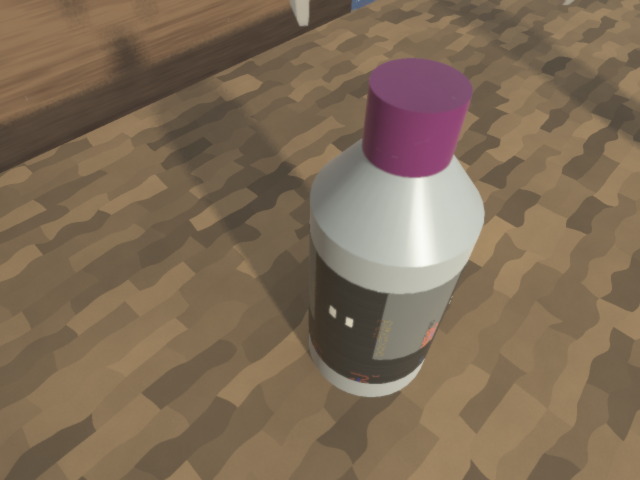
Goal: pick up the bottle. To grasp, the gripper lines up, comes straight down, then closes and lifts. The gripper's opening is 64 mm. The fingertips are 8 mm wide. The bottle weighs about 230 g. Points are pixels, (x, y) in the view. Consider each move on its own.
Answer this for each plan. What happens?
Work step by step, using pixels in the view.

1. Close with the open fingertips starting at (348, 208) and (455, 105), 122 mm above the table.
Way in: clear.
The fingers overlap it by 22 mm from their tips.
Width at the pads: 27 mm
Once gripped, the pads press on it head-on.
Weight: about 230 g
Center of mass: (381, 270), 1 mm horizontally from the middle of where it's gripped
The pads can hold that.
Answer: It's held firmly, and lifts cleanly.

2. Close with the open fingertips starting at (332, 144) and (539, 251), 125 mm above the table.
Way in: clear.
The fingers overlap it by 19 mm from their tips.
They only catch its edge, so the first finger pushes it aside.
Answer: A finger catches its edge, and pushes it aside.

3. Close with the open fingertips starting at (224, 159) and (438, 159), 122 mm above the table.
Way in: a finger hits the bottle at (453, 90).
Answer: A finger hits the bottle on the way in.

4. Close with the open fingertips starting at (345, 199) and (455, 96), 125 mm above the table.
Way in: clear.
The fingers overlap it by 19 mm from their tips.
Width at the pads: 27 mm
Once gripped, the pads press on it head-on.
Weight: about 230 g
Center of mass: (381, 270), 0 mm horizontally from the middle of where it's gripped
The pads can hold that.
Answer: It's held firmly, and lifts cleanly.

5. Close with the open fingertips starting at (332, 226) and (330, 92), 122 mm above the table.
Way in: clear.
Between the pads: nothing. They close 5 mm to the side of it.
Answer: The fingers miss it, and close on air.
